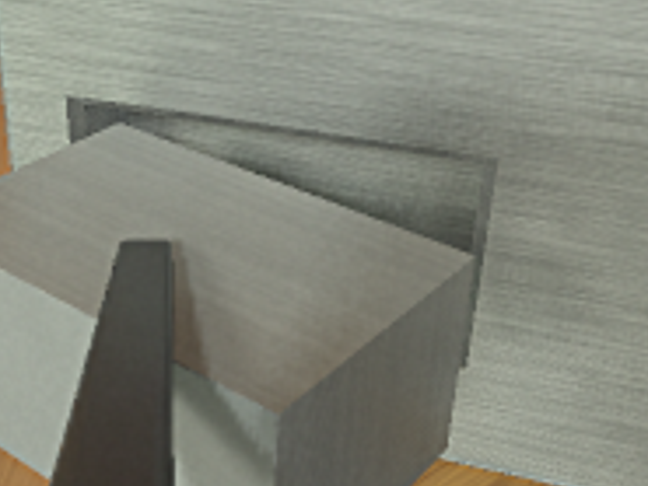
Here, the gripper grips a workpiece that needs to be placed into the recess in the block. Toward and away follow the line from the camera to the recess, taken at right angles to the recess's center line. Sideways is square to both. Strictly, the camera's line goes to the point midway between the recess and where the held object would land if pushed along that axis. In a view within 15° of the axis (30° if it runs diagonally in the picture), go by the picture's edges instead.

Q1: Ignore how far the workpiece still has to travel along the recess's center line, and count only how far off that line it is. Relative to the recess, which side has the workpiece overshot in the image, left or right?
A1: Right
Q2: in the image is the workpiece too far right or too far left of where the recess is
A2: too far right
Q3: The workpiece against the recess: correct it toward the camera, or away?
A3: away
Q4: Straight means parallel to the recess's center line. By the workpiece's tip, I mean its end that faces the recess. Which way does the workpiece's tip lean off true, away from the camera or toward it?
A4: Toward
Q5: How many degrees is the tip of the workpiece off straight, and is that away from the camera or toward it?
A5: 9.4°, toward the camera
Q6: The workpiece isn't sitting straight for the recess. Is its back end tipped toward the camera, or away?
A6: Away
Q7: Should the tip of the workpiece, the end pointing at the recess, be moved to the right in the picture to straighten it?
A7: No
